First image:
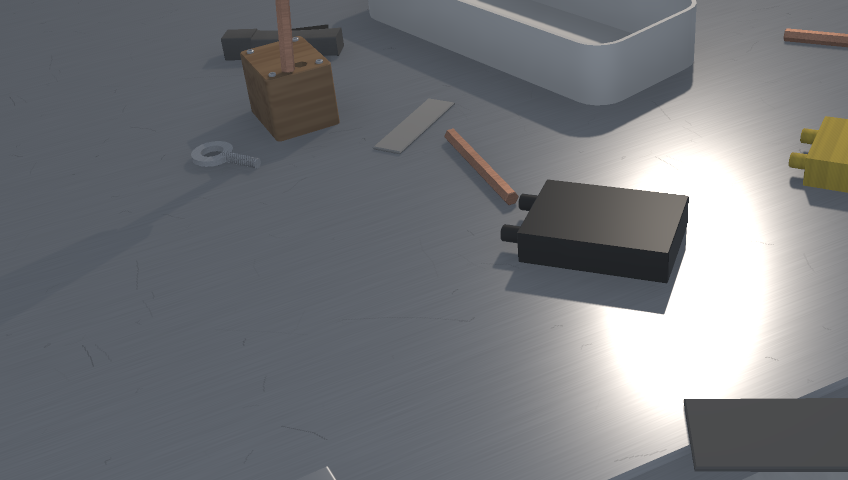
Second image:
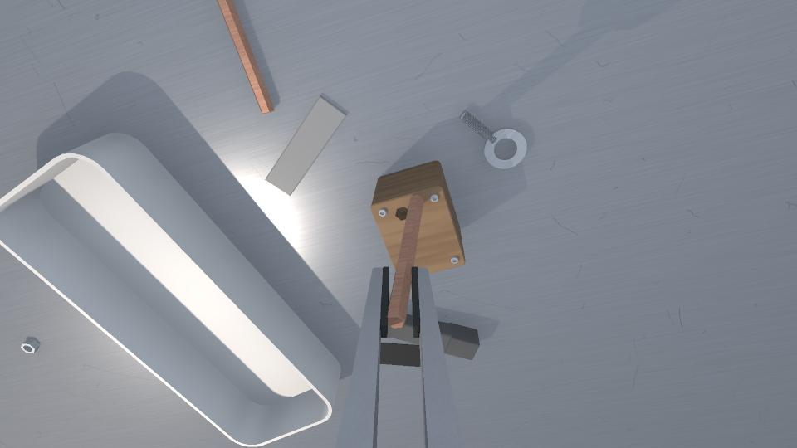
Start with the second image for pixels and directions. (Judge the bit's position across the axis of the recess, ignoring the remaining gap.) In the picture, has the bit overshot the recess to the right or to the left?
It has overshot to the right.
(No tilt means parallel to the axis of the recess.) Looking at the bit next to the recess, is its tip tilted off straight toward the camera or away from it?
Its tip is tilted off toward the camera.
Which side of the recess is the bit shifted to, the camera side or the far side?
The camera side, 9 mm.
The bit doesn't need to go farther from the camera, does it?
Yes, it does.
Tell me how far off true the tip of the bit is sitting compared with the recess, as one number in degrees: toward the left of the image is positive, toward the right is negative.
-4°
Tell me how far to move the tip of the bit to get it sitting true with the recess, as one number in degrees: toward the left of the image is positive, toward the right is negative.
4°
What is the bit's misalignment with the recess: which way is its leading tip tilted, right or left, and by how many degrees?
Right, 4 degrees
